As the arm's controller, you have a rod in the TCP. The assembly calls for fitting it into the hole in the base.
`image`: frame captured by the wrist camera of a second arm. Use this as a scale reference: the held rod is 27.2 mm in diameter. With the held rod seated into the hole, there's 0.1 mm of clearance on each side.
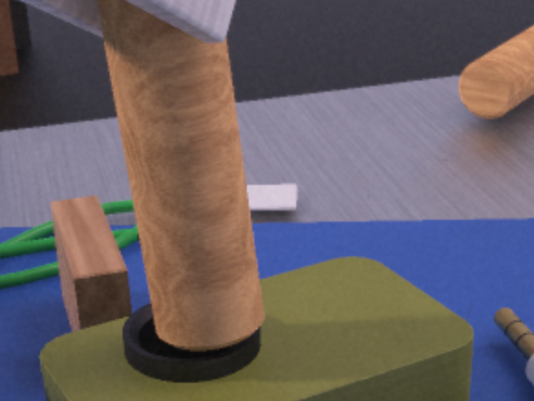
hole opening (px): (191, 326)
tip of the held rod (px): (211, 329)
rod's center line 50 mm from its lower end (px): (180, 135)
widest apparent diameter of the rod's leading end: 93 px
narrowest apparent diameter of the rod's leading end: 39 px
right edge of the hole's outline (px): (244, 322)
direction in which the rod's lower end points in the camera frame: [0.15, 0.91, 0.39]
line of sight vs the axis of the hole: 60°
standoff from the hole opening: 1.6 mm
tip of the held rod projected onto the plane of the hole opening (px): (211, 334)
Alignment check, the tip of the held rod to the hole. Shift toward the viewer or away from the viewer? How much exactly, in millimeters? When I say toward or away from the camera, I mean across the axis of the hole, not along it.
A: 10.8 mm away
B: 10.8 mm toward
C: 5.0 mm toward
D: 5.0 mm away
D
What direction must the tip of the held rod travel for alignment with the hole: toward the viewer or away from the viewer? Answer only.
away
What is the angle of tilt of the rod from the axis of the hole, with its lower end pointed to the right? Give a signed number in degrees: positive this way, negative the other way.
5
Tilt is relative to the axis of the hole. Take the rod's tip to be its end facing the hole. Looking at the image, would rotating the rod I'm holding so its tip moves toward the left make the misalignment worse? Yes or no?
No
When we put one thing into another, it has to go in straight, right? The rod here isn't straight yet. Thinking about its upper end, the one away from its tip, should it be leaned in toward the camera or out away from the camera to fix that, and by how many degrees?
In toward the camera, 5 degrees.
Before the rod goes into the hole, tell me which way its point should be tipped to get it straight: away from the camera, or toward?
Away
